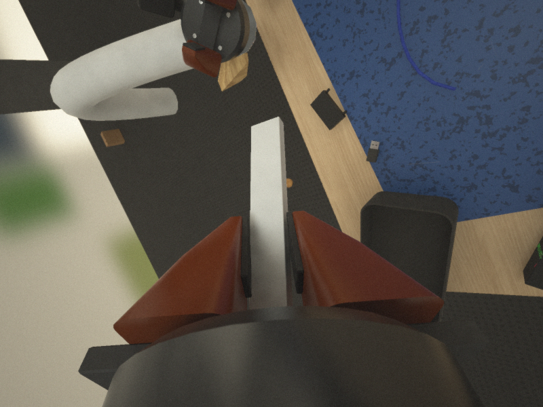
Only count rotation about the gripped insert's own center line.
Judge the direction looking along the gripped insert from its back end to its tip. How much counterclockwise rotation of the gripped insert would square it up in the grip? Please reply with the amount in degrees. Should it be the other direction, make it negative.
-24.8
